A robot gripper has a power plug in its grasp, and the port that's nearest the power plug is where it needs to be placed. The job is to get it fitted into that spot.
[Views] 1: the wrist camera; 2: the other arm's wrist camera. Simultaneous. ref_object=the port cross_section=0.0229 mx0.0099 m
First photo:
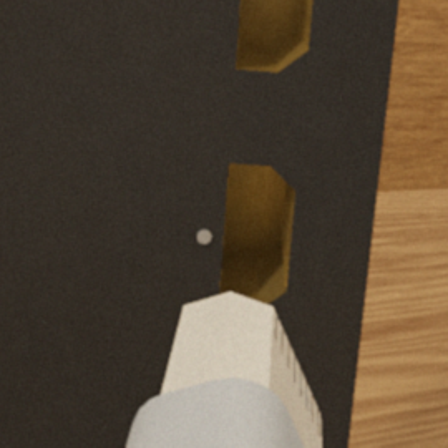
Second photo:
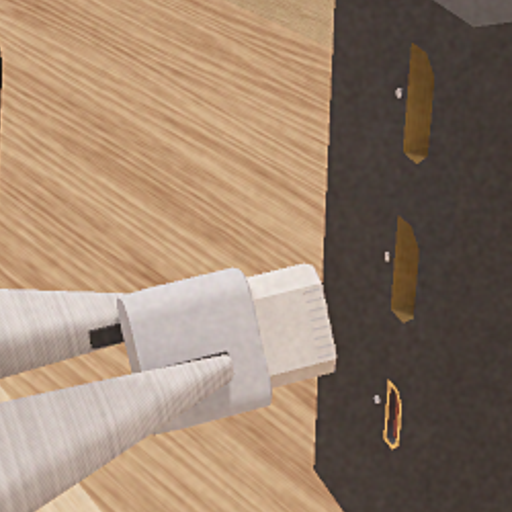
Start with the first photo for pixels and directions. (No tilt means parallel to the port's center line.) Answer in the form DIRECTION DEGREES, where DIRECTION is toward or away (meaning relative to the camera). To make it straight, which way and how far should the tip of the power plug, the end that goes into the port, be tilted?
away 5
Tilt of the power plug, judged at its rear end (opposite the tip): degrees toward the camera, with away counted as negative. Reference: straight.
-5°
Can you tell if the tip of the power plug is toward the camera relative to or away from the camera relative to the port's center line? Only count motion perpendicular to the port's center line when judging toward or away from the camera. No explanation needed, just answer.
away
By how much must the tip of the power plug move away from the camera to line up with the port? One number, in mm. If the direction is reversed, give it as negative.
-6.4
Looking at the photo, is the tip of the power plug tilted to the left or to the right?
To the right.
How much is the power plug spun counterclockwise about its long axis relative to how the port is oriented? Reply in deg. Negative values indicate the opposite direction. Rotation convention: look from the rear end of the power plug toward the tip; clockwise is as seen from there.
+26
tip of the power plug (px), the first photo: (258, 370)
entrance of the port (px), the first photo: (257, 239)
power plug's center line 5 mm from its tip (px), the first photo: (256, 407)
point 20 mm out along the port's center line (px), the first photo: (258, 328)
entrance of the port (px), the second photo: (405, 273)
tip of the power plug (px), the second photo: (322, 318)
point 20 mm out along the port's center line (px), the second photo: (317, 291)
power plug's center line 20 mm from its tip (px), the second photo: (230, 341)
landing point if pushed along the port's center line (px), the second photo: (404, 301)
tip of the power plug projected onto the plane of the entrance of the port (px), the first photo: (257, 279)
